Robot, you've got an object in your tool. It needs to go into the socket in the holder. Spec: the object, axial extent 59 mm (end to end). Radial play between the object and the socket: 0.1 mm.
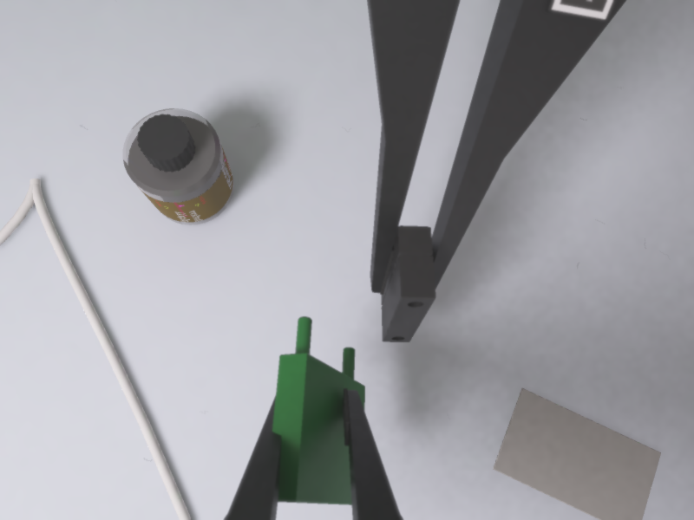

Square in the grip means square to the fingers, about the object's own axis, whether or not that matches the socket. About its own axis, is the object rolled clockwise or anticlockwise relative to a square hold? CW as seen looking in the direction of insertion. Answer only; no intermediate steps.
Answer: anticlockwise
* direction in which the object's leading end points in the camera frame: [0.04, -0.90, 0.43]
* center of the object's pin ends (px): (329, 334)
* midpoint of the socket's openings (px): (406, 323)
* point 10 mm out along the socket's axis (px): (407, 349)
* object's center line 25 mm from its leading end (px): (325, 400)
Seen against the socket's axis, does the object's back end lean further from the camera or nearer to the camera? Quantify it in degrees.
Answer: 0.4° nearer
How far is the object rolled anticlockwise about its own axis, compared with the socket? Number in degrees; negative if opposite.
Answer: 26.2
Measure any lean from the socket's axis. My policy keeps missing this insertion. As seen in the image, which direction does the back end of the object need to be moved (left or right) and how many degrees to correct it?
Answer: Right, 2.1 degrees
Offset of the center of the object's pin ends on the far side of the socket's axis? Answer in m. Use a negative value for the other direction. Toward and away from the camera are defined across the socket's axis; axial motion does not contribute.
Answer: 0.0092
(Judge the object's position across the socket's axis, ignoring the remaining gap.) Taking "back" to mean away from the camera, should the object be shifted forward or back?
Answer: forward
